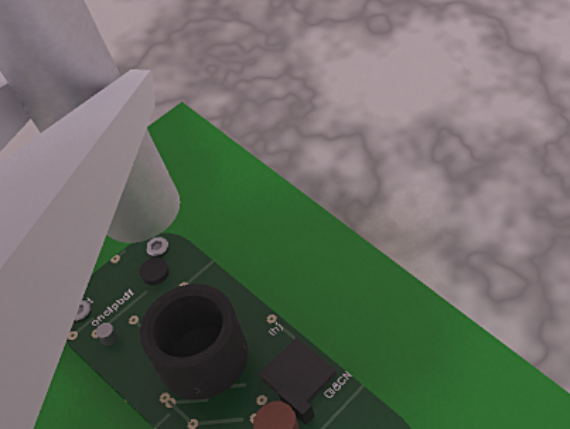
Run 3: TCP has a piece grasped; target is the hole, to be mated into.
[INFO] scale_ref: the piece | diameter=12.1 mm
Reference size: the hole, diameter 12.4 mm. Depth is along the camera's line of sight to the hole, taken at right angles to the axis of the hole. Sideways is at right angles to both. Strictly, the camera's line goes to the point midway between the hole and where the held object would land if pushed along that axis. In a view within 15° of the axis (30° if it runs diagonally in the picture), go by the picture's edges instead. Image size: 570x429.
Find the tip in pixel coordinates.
[139, 208]
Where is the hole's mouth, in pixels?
[187, 323]
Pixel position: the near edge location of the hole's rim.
[199, 350]
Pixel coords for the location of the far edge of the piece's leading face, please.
[126, 181]
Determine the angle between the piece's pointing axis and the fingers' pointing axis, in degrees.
62
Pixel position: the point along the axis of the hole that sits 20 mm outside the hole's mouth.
[159, 267]
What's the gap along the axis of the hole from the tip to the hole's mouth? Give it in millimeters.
34 mm
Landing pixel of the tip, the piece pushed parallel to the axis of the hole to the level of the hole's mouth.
[189, 313]
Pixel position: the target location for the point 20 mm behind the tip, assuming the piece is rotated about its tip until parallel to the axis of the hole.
[101, 127]
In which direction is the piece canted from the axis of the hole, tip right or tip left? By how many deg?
2 degrees right
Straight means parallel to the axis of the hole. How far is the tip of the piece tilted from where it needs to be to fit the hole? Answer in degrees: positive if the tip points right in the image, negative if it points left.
+2°
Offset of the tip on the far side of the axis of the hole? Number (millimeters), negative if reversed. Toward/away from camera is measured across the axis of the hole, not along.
2
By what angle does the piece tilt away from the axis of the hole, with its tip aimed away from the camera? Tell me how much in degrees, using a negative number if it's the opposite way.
0
